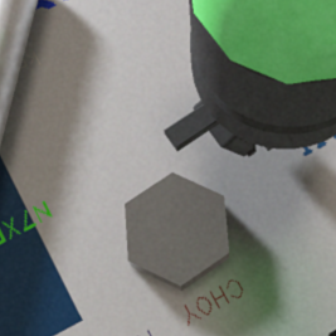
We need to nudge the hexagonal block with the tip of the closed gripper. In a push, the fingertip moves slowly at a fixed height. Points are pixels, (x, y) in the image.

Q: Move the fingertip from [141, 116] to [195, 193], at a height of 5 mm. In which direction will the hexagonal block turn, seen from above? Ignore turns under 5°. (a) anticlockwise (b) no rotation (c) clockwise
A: c
